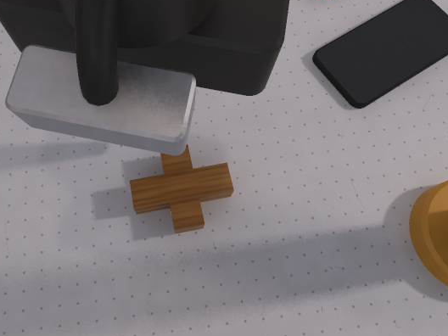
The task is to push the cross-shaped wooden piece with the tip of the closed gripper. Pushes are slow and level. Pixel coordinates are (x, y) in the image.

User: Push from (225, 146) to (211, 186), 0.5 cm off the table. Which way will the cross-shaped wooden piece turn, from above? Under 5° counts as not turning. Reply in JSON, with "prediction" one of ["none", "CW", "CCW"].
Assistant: {"prediction": "CW"}
